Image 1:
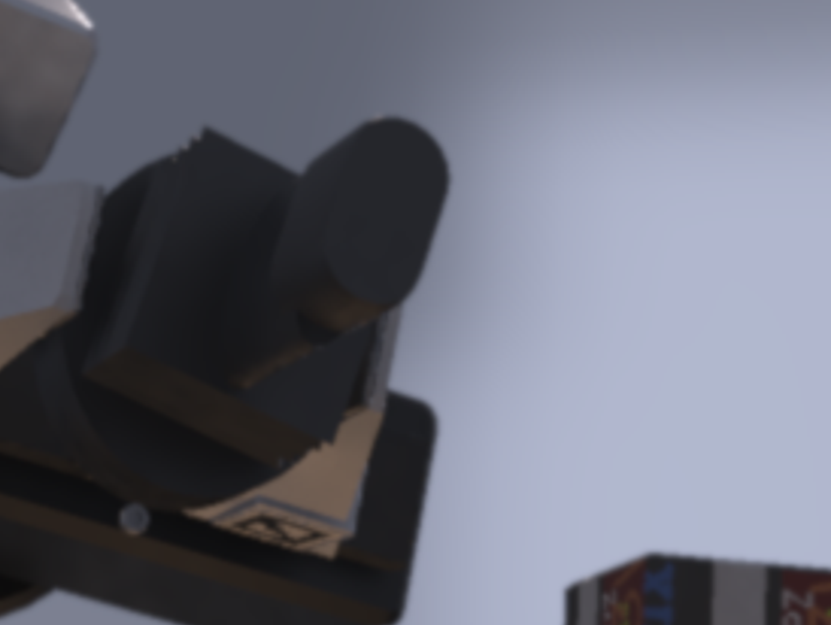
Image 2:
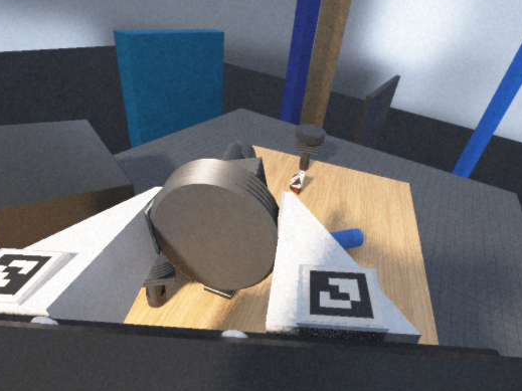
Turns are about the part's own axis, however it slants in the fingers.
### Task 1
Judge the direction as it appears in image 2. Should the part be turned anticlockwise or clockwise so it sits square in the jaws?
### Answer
Clockwise

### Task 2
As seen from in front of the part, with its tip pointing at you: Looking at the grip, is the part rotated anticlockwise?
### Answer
No

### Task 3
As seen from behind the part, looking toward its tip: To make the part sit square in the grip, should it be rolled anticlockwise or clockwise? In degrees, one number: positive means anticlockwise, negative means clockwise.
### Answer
-8

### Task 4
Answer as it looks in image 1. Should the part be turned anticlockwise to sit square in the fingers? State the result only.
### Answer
Yes
